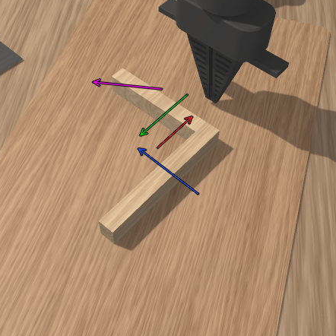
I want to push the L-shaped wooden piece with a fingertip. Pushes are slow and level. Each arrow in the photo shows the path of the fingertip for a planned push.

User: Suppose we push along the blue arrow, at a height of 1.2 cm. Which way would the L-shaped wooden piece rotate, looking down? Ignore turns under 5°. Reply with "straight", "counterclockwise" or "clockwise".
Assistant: clockwise
